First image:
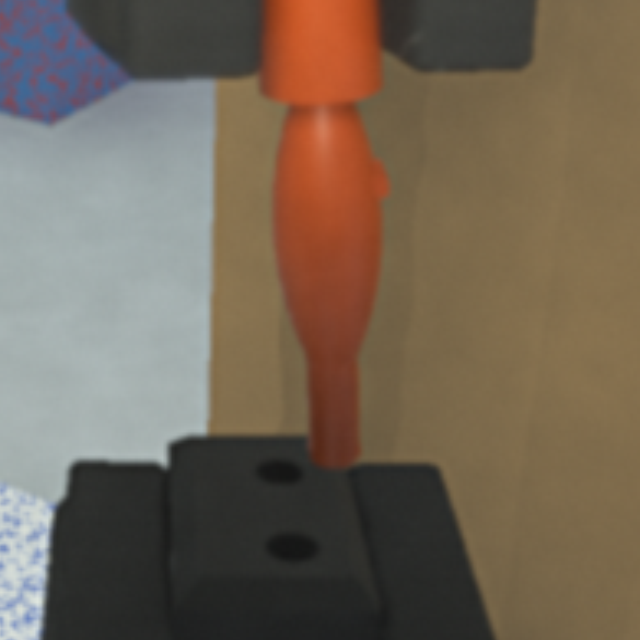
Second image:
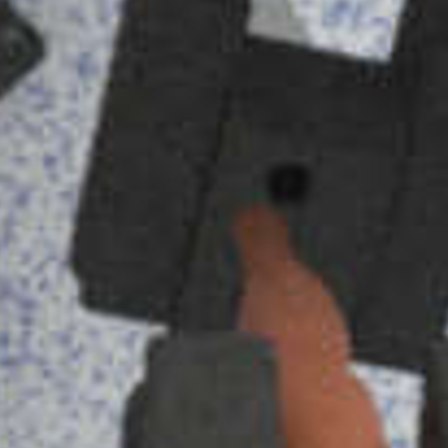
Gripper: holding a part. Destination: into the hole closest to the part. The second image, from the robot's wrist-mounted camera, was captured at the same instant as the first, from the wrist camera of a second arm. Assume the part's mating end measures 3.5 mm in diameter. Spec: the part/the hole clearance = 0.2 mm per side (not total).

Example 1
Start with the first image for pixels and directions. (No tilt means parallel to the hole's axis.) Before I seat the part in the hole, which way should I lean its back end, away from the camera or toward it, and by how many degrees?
Away from the camera, by 2 degrees.
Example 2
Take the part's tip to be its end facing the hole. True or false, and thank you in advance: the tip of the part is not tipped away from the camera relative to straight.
False
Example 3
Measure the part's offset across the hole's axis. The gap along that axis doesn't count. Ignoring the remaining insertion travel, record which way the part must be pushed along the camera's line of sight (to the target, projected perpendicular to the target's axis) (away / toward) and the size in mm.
Toward, 0.8 mm
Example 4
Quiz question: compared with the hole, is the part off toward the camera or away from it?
Away from it
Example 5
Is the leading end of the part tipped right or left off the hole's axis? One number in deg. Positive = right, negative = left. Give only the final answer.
6
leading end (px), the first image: x=334, y=455
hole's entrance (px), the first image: x=292, y=547
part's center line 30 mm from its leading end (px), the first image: x=318, y=32
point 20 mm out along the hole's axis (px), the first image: x=312, y=286
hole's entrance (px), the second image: x=289, y=185
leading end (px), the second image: x=259, y=226
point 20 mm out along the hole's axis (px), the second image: x=301, y=313
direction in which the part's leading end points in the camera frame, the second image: [-0.06, -0.35, 0.94]
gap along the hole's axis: 7.2 mm
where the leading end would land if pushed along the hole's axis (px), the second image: x=257, y=183
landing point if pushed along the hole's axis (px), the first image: x=326, y=544
